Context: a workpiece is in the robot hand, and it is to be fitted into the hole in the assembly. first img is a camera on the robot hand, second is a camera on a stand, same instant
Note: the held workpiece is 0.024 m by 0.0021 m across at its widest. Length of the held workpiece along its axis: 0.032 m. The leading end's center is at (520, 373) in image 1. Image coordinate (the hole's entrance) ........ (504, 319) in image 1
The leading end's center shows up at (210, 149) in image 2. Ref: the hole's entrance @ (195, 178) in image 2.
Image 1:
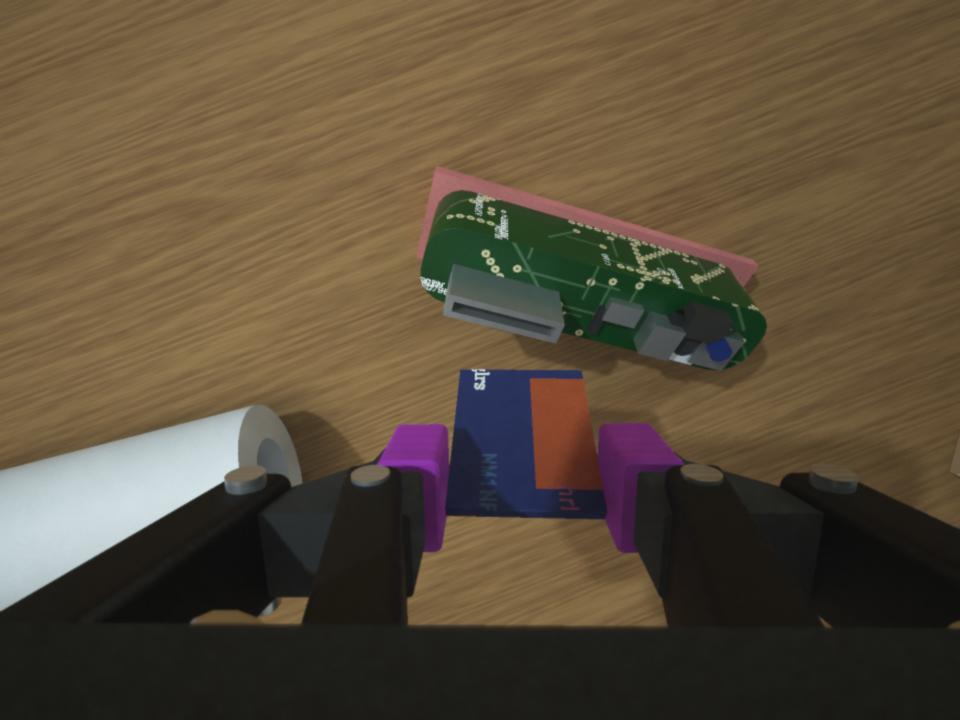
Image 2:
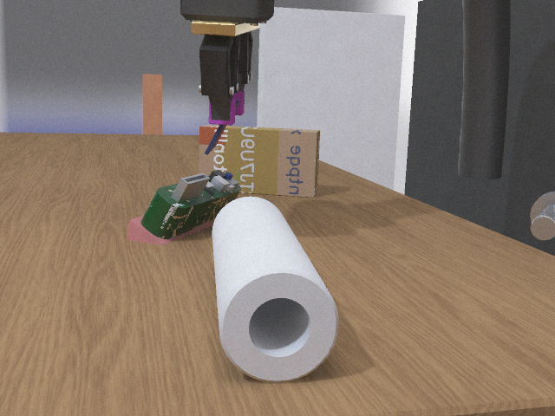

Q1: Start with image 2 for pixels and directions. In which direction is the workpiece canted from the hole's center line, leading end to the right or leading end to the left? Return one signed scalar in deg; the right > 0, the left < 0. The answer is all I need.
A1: 0
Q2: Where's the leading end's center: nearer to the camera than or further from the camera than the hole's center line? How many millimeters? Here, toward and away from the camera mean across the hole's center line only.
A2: 3.4 mm further
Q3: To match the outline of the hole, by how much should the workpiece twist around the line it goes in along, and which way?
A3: Clockwise, 17°.
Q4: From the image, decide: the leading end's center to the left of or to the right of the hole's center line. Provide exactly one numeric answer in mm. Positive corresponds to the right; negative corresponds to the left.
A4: -0.7
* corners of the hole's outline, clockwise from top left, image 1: (454, 301), (555, 327), (551, 336), (451, 311)
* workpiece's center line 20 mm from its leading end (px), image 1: (523, 451)
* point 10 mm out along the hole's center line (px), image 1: (504, 346)
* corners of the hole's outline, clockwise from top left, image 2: (184, 179), (203, 174), (207, 177), (187, 182)
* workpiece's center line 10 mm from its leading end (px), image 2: (217, 135)
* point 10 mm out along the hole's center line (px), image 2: (203, 164)
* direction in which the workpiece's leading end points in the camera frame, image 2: [-0.48, 0.81, 0.34]
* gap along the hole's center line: 19.7 mm
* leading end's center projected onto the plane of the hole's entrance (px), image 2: (195, 176)
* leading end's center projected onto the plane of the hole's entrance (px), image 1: (518, 316)
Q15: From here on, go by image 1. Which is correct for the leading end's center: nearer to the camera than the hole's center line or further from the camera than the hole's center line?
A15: nearer
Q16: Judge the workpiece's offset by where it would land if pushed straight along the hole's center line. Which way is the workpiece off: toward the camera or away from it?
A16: Toward the camera, 0.8 mm.
